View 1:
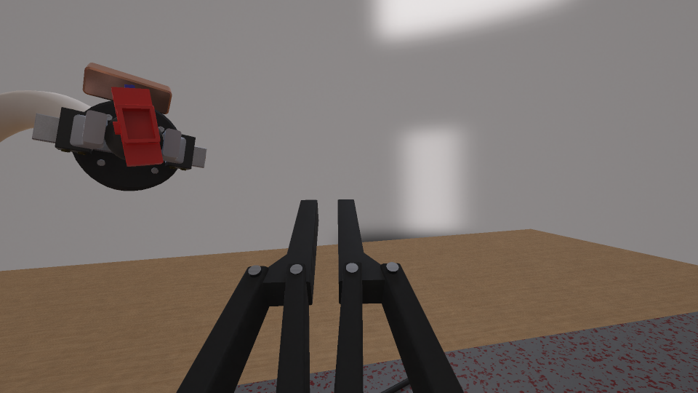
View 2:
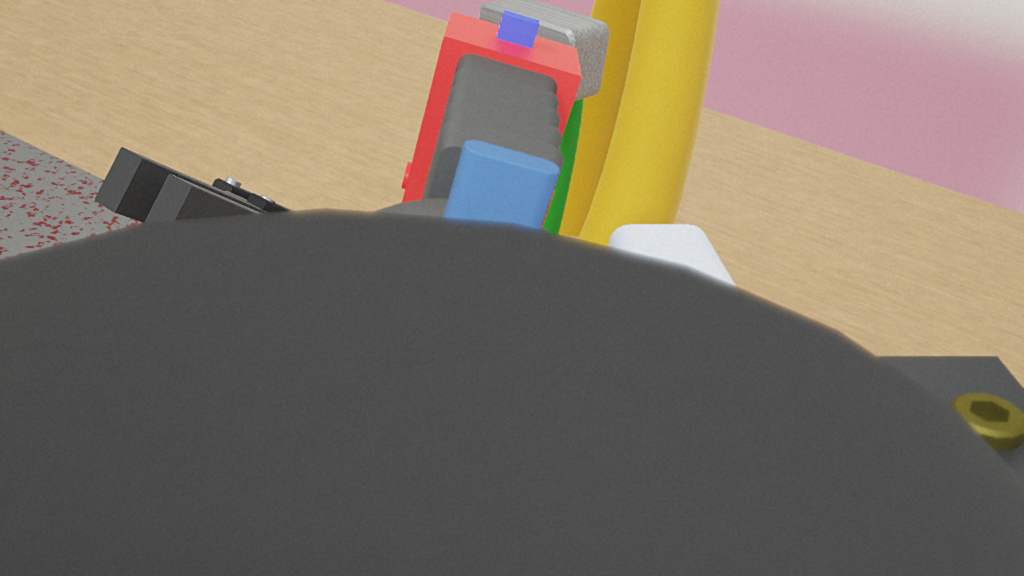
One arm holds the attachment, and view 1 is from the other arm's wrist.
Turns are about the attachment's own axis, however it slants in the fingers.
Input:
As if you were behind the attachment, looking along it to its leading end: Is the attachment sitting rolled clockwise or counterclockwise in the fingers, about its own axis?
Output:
Clockwise

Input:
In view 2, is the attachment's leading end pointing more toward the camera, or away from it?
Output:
Away
